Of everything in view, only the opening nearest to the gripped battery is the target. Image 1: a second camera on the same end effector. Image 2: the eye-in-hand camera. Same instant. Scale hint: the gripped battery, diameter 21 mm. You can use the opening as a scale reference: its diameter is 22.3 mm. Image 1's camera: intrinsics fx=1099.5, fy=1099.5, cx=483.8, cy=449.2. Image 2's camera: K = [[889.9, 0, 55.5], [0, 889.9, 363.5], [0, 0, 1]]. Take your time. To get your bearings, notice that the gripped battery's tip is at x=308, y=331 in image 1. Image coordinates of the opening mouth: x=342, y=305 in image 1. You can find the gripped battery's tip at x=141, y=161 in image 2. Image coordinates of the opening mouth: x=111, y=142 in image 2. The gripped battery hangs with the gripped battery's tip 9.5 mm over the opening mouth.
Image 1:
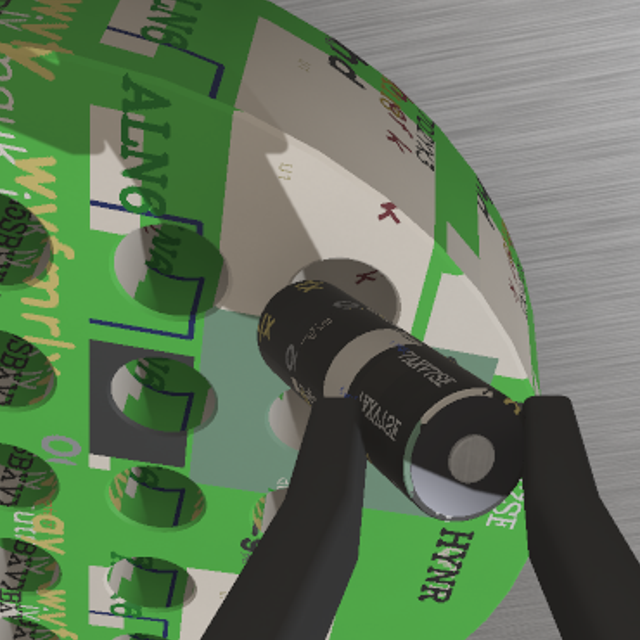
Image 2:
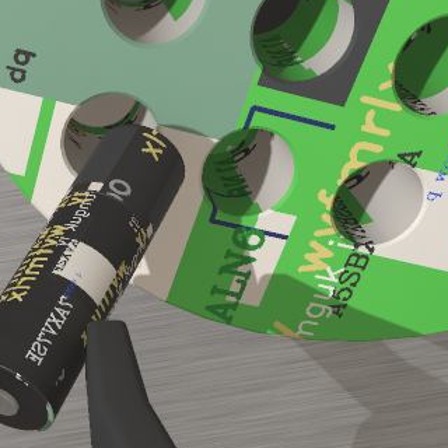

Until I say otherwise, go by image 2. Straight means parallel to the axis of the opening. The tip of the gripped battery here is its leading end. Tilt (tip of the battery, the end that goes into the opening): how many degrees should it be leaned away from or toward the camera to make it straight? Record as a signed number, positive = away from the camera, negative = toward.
13°

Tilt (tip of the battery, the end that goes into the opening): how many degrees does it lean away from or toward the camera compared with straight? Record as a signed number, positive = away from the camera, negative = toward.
-13°
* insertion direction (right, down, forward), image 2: [-0.03, -0.55, 0.83]
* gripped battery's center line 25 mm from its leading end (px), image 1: x=355, y=368

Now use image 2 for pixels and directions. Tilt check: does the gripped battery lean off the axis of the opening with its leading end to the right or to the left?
right

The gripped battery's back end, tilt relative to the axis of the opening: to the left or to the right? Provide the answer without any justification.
left
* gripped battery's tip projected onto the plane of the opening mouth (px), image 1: x=312, y=301

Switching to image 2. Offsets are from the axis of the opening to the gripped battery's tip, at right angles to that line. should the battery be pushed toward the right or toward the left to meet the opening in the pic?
toward the left

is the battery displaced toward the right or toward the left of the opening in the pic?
toward the right
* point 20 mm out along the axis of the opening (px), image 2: x=119, y=175
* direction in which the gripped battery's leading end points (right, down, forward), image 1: [-0.47, -0.35, 0.81]
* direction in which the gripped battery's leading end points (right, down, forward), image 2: [0.42, -0.75, 0.52]
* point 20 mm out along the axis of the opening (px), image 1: x=335, y=370
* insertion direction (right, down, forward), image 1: [-0.03, -0.71, 0.70]
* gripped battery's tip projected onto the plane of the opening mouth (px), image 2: x=137, y=146
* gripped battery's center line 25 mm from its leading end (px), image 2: x=97, y=235

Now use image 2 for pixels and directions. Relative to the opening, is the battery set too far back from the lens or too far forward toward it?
Too far back from the lens, 2.7 mm.

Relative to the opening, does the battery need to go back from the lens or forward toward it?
Forward toward the lens, 2.7 mm.
